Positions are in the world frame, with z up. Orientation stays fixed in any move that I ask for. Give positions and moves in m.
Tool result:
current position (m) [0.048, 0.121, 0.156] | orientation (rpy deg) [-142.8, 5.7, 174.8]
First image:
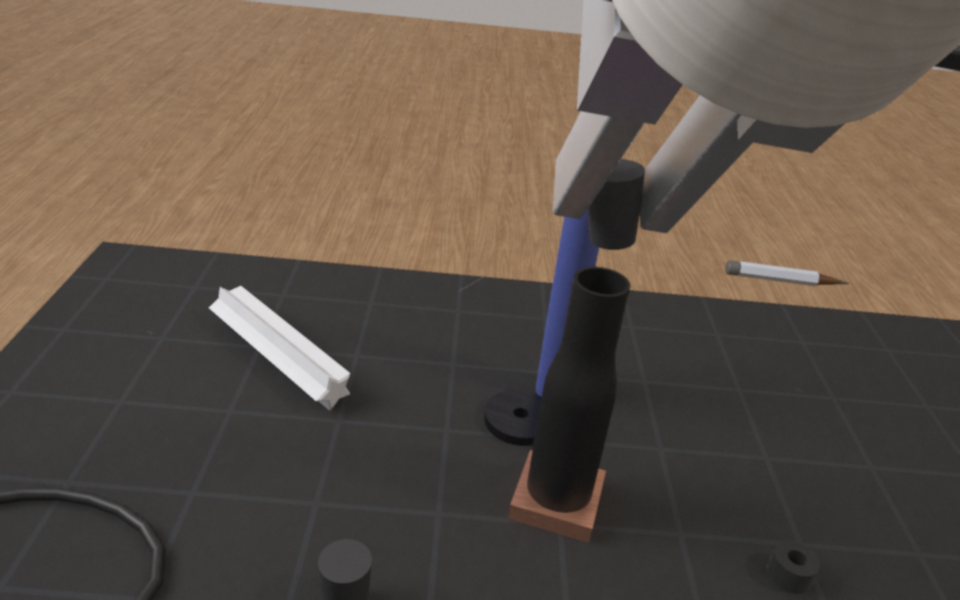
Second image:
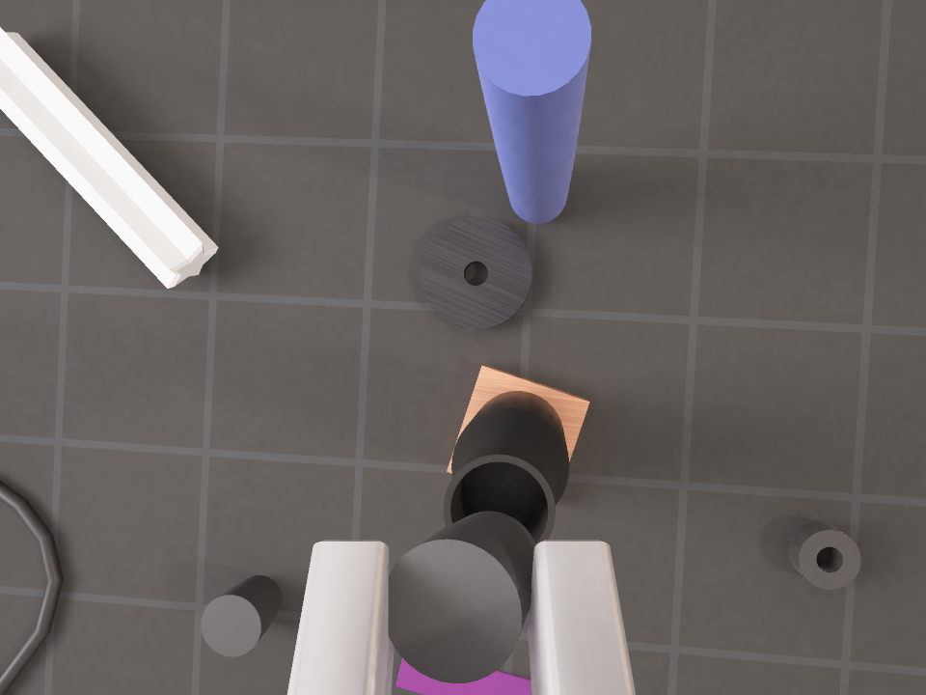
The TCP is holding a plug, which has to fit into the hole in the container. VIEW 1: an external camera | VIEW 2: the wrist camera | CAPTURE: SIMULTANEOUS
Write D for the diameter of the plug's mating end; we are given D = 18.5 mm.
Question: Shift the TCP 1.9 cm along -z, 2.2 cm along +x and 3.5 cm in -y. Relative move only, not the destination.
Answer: [0.022, -0.035, -0.019]
